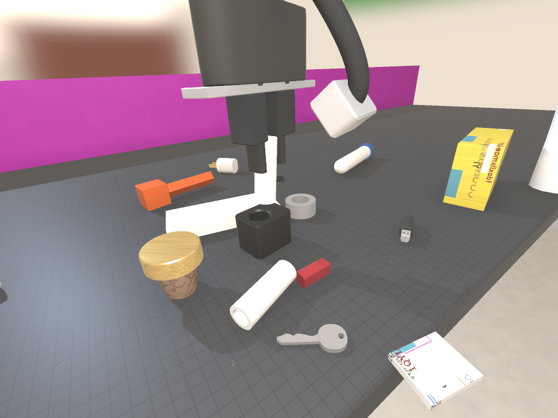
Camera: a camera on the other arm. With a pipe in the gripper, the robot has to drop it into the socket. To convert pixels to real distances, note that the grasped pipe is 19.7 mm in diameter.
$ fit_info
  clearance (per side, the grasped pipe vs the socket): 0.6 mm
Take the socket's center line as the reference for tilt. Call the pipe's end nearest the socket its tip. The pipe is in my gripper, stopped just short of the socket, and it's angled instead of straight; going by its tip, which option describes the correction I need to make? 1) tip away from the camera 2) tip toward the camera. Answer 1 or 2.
1

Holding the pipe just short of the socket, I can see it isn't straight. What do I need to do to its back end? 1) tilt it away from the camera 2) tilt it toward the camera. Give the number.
2

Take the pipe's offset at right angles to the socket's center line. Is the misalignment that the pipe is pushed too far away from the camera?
No

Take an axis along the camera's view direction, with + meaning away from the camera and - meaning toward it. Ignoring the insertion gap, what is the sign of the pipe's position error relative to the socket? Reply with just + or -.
-

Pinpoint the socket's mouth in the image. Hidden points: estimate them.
(259, 214)

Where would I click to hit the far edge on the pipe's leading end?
(264, 197)

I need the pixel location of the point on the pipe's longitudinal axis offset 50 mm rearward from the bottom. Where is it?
(265, 145)

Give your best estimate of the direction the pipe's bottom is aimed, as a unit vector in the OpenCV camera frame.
[-0.03, 0.94, 0.35]

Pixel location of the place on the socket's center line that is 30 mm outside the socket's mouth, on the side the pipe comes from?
(256, 186)

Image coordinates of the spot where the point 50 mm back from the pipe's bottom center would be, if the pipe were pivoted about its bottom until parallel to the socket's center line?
(260, 146)

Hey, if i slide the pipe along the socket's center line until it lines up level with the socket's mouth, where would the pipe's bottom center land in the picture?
(266, 216)
